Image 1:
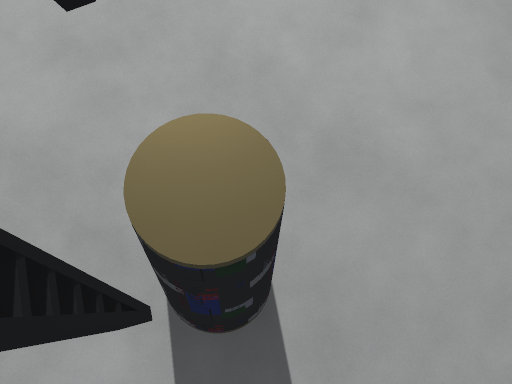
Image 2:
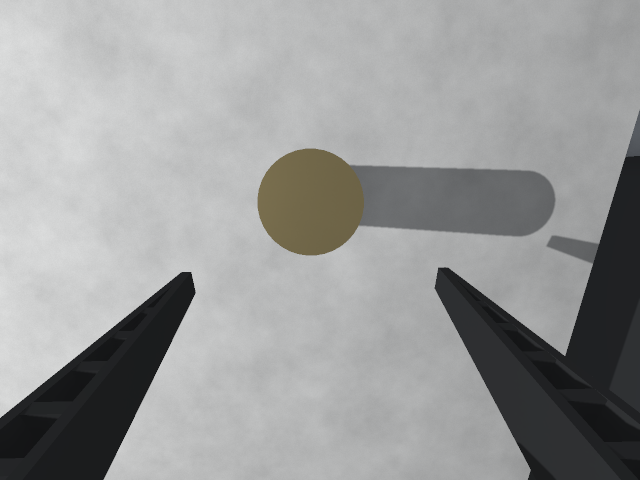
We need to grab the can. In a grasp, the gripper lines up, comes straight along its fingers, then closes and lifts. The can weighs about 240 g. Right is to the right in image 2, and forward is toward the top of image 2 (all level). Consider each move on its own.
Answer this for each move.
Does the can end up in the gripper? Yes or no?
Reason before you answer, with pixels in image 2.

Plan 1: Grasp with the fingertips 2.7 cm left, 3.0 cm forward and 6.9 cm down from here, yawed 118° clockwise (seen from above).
Open fingertips: (233, 259) and (302, 118)
Their height above the table: 11.3 cm
Way in: clear.
The fingers overlap it by 2.1 cm from their tips.
They meet a corner or a slope.
That's too steep for friction to hold.
Answer: No

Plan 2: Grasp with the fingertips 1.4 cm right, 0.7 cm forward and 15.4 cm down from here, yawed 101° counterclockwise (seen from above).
Open fingertips: (321, 163) and (341, 265)
Their height above the table: 2.7 cm
Way in: a finger hits the can at (321, 162).
Answer: No

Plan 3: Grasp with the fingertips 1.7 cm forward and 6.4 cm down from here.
Open fingertips: (234, 216) and (393, 213)
Their height above the table: 11.7 cm
Way in: clear.
The fingers overlap it by 1.8 cm from their tips.
Width at the pads: 5.1 cm
Once gripped, the pads press on it about 10° from head-on.
Weight: about 240 g
Center of mass: (311, 197)
The pads can hold that.
Answer: Yes
